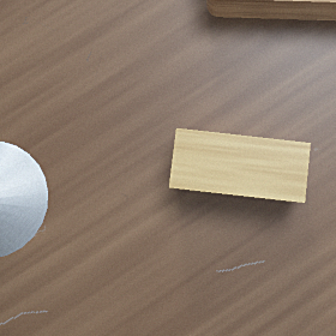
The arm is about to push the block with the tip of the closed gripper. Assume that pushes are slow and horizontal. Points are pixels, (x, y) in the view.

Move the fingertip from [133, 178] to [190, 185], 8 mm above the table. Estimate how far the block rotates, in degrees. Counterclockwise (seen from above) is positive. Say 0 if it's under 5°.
11
